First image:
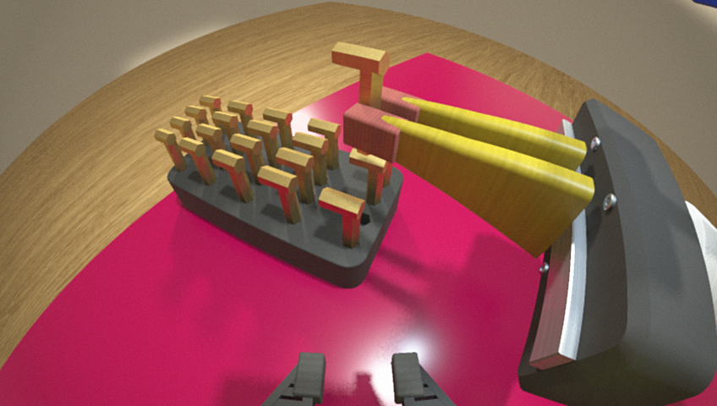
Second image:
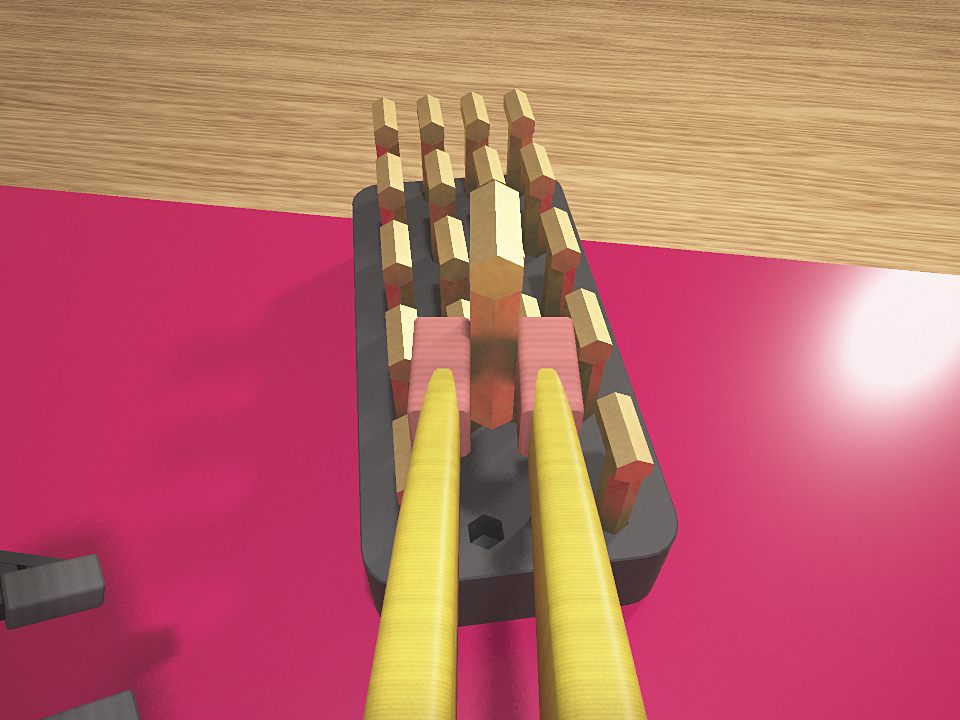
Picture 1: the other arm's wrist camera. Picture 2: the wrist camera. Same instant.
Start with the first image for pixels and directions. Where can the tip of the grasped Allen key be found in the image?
(366,149)

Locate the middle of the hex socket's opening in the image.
(362,219)

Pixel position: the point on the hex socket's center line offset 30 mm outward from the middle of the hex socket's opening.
(365,183)

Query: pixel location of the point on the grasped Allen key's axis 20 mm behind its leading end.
(368,111)

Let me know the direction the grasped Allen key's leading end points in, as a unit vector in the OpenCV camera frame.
[-0.03, 0.64, 0.77]

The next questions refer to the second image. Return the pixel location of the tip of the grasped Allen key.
(491,412)

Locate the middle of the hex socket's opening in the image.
(485,531)

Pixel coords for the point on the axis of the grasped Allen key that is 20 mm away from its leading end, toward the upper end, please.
(493,347)

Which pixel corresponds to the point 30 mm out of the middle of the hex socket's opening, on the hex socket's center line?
(487,469)

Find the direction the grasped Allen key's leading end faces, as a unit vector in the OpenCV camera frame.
[0.00, 0.65, 0.76]

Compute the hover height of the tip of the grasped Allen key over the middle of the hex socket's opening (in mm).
50.5

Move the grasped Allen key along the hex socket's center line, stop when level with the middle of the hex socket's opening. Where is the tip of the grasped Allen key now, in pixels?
(488,527)

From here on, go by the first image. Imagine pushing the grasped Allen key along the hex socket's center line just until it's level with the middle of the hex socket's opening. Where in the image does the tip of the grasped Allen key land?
(361,217)

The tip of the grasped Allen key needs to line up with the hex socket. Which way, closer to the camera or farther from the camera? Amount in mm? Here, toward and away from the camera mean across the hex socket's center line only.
1.0 mm closer

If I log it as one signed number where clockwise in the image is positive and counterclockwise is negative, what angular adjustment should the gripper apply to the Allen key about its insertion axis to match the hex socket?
-7°

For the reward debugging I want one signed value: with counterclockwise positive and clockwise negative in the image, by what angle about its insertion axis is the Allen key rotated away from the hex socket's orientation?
-7°

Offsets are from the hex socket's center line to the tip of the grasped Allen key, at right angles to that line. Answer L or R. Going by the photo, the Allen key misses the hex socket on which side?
L

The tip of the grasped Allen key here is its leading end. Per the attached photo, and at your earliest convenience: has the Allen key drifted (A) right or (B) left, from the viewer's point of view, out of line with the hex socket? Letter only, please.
B
